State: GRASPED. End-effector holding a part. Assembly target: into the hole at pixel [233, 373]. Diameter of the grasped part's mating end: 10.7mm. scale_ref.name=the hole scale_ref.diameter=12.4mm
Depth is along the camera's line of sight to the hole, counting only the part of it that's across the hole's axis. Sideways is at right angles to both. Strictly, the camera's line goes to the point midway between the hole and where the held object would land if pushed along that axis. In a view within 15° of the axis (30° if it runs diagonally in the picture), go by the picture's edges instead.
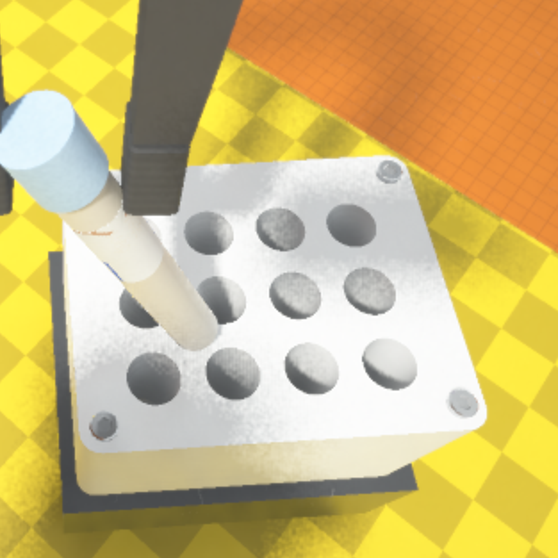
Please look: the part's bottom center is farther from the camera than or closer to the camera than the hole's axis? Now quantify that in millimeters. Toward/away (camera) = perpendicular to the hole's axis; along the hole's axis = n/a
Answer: 3.7 mm farther
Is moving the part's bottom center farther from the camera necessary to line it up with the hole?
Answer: no
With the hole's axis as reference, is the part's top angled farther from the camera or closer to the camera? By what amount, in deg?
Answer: 13° closer
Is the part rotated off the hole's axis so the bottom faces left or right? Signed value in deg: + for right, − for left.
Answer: 20
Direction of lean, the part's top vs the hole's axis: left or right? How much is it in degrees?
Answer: 20° left
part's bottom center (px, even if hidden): [195, 329]
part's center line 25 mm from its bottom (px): [162, 289]
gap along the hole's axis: 3.6 mm
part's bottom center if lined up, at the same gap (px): [236, 368]
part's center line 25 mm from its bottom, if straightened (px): [214, 284]
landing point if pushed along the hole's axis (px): [193, 335]
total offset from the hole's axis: 12.2 mm
